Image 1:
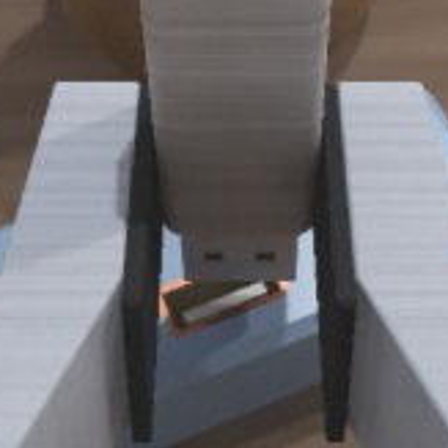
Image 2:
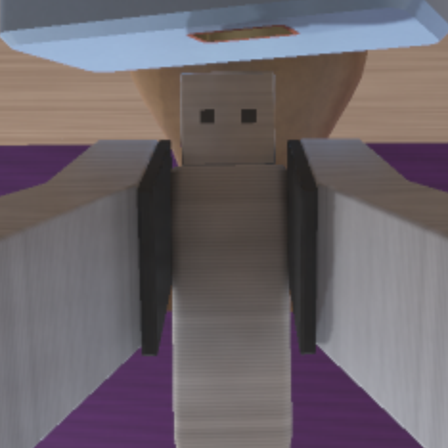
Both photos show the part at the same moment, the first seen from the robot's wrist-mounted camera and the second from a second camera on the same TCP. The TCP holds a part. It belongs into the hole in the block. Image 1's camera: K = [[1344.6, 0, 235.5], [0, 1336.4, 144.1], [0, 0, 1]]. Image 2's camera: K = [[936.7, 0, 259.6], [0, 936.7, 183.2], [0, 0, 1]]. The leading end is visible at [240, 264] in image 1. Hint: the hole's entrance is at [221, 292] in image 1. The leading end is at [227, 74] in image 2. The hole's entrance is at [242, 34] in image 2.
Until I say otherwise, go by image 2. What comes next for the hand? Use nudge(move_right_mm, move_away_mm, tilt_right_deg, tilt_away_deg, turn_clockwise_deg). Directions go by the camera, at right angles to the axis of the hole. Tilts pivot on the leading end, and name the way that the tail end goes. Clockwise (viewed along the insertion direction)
nudge(2.0, -0.8, -1, -1, -24)
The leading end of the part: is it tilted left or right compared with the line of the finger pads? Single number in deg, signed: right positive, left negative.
-0.6
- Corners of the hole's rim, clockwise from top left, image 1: [160, 294], [263, 253], [282, 290], [177, 332]
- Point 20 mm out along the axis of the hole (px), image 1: [219, 199]
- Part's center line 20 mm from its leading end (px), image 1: [238, 161]
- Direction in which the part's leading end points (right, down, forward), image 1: [0.01, 0.56, 0.83]
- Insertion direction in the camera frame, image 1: [0.00, 0.55, 0.84]
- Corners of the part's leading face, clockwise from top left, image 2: [180, 72], [274, 71], [272, 76], [182, 77]
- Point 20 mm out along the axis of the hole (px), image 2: [243, 188]
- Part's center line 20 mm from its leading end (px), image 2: [229, 228]
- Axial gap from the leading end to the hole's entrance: 5 mm
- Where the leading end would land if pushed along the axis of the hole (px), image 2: [227, 35]
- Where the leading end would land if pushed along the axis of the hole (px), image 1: [239, 285]
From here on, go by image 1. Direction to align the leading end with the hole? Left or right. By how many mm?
Left, 2 mm
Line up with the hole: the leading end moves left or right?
Left
